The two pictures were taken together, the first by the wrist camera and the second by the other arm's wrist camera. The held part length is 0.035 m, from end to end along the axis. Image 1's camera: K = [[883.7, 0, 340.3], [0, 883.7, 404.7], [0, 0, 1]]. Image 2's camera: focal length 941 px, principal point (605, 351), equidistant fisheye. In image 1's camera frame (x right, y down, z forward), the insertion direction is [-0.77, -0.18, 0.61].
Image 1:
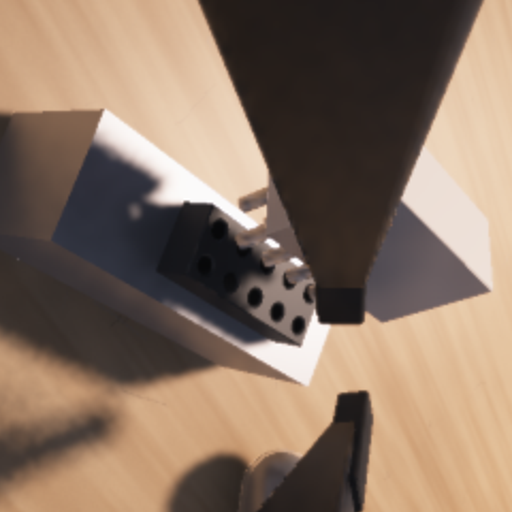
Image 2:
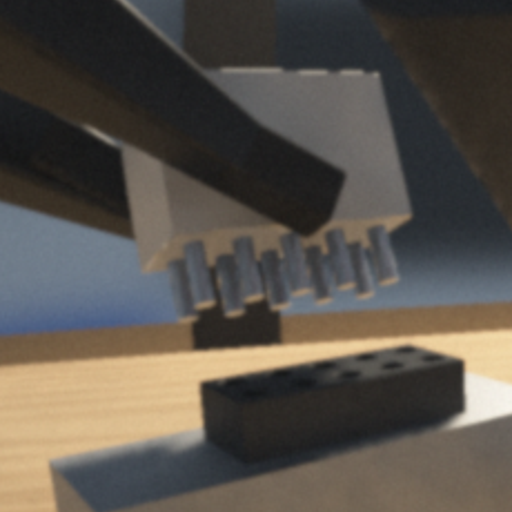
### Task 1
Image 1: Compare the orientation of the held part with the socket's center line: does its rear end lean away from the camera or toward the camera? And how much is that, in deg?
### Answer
Away, 8.9°
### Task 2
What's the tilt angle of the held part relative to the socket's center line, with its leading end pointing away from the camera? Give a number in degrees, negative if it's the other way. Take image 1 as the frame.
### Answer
-8.9
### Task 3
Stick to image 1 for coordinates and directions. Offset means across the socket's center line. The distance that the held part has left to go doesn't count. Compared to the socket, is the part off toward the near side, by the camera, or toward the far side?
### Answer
Toward the near side, 3.7 mm.
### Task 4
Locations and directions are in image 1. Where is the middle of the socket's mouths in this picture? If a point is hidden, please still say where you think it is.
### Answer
(261, 280)
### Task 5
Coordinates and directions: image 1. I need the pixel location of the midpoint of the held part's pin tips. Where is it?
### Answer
(290, 259)
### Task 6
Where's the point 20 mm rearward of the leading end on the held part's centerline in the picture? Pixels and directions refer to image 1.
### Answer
(374, 230)
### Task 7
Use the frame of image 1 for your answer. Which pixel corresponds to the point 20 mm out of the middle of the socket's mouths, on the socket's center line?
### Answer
(331, 290)
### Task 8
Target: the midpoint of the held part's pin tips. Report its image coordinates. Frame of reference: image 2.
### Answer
(290, 299)
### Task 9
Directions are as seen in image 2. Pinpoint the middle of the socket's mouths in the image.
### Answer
(334, 369)
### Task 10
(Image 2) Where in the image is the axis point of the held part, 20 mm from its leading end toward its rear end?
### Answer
(265, 180)
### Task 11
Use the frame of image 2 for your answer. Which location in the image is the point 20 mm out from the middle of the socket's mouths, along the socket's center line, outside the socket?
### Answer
(329, 242)
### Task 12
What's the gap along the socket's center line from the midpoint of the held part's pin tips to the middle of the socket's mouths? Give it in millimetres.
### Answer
11.2 mm
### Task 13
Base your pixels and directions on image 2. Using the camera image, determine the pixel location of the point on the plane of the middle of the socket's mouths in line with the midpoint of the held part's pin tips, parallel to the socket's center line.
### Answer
(294, 370)
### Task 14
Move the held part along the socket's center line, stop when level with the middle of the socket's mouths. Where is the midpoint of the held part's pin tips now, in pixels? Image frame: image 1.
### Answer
(252, 255)
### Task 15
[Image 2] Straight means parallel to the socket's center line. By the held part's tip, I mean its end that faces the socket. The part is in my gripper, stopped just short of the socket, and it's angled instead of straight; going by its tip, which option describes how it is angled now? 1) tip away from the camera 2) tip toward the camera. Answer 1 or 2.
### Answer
2
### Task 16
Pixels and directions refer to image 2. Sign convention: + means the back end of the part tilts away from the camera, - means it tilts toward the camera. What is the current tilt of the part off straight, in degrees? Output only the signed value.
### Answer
+21.0
